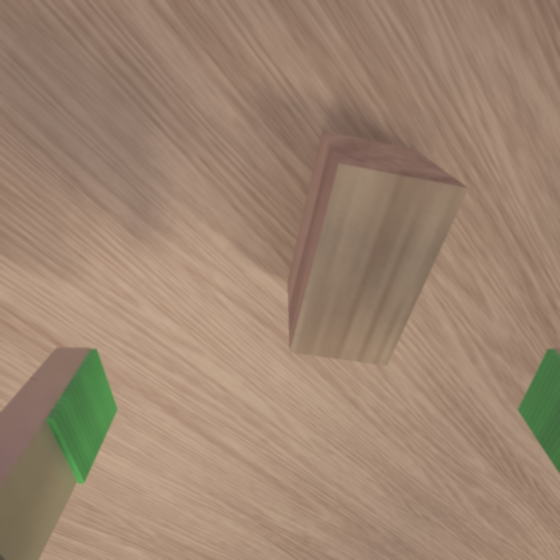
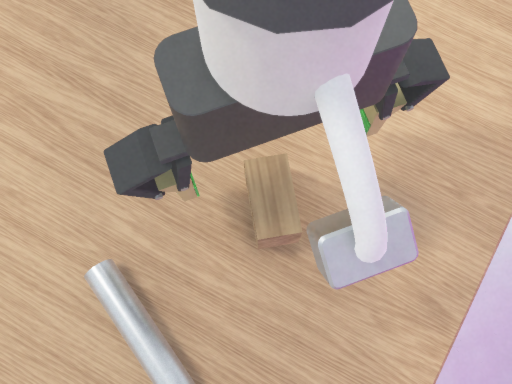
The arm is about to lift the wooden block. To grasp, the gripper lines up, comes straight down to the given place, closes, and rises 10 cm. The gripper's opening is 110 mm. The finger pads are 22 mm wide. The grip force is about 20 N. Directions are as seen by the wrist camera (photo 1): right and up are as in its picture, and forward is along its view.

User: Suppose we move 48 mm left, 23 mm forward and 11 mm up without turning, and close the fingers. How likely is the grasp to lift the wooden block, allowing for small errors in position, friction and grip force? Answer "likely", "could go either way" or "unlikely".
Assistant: unlikely
